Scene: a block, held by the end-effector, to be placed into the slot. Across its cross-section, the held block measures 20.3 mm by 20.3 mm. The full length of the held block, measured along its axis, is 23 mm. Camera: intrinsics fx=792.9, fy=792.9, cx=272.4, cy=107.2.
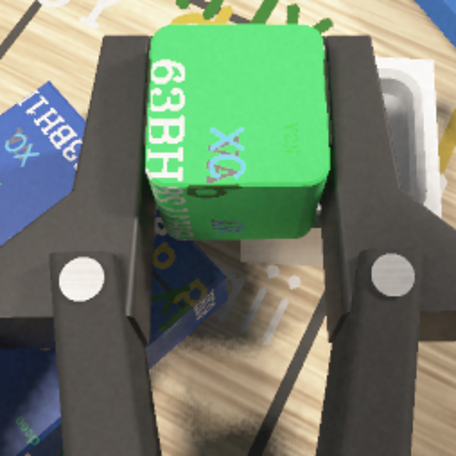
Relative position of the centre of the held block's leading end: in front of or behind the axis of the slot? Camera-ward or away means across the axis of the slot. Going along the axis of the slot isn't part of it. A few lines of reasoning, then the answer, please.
Lower end at (238, 169), slot at (342, 137)
Gap along the axis ≈ 1.7 mm
Pushed straight in, it lands at (238, 173)
Its miss has a component of 51.0 px toward the viewer
Scale that way ≈ 6.37 px/mm
Offset = 51.0 / 6.37 = 8.0 mm
Final answer: in front
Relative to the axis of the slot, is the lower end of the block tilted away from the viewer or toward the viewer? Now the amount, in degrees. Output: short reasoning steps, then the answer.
If it were straight, the block would be seen about 23° from end-on
It's seen about 19° from end-on
Its upper end leans 23 - 19 = 4° toward the viewer, so its lower end points away from the viewer
Final answer: away, 4°
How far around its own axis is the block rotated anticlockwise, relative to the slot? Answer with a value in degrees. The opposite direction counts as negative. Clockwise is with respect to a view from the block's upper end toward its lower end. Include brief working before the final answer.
Across its lower end, its midline runs from (165, 169) to (310, 168)
Matched to the slot, that would run from (166, 165) to (310, 173)
So it's rolled about 4° anticlockwise
Final answer: +4
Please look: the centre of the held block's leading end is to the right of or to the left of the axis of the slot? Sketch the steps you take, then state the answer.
Lower end at (238, 169), slot at (342, 137)
Gap along the axis ≈ 1.7 mm
Pushed straight in, it lands at (238, 173)
Its miss has a component of 97.4 px to the left
Scale that way ≈ 6.96 px/mm
Offset = 97.4 / 6.96 = 14.0 mm
Final answer: left
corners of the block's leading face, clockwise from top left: (168, 103), (308, 102), (313, 239), (163, 241)
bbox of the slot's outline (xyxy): [263, 67, 420, 212]
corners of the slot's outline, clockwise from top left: (270, 67), (414, 76), (420, 212), (263, 204)
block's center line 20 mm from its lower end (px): (237, 111)
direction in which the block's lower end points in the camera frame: [-0.03, 0.41, 0.91]
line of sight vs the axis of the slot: 26°
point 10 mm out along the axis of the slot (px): (350, 106)
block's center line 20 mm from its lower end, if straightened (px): (238, 103)
